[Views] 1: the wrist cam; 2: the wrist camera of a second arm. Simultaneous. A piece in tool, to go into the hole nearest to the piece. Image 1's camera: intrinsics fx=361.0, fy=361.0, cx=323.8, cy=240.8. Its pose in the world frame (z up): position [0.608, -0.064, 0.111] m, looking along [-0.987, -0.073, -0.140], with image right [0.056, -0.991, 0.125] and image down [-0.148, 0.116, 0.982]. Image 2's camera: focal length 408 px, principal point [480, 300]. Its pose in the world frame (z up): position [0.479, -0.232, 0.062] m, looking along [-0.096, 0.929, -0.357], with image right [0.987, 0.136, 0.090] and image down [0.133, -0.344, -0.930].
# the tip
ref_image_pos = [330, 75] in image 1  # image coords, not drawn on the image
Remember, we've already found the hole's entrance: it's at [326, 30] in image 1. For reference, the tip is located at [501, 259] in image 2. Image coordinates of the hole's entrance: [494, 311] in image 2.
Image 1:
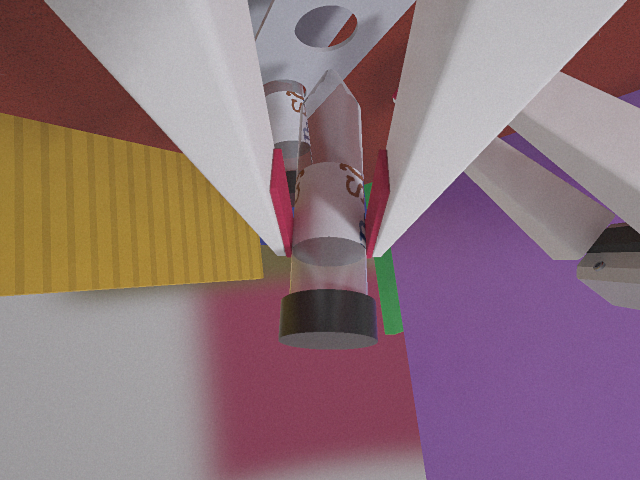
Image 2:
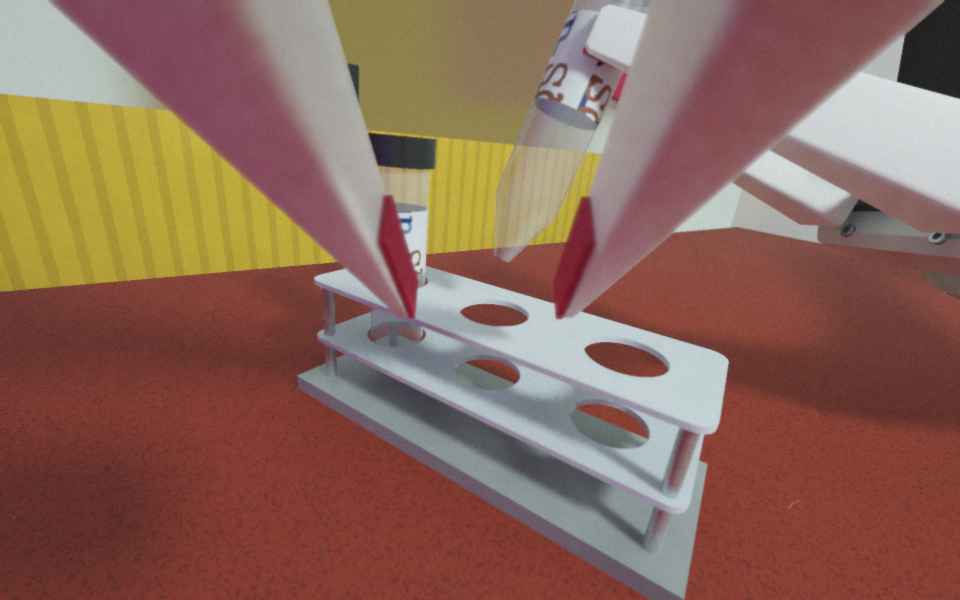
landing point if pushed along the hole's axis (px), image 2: [495, 311]
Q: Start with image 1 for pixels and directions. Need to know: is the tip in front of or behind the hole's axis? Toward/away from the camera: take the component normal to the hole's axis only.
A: in front
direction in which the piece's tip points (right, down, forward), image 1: [0.02, -0.90, 0.43]
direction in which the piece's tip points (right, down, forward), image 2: [-0.39, 0.89, 0.22]
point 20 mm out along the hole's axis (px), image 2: [499, 261]
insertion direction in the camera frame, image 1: [-0.13, -0.98, 0.14]
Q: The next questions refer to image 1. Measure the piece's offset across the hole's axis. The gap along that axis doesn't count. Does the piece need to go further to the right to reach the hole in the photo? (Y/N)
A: Y
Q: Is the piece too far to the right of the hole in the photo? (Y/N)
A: N
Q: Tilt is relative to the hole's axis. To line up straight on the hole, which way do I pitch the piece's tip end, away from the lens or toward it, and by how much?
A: Toward the lens, 18°
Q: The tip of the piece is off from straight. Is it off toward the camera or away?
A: away
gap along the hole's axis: 21 mm
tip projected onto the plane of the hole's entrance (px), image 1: [324, 29]
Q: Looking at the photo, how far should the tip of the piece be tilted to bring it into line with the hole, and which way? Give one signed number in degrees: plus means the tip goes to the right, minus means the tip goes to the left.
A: -6°
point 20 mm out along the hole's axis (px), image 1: [332, 73]
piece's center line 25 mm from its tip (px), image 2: [529, 194]
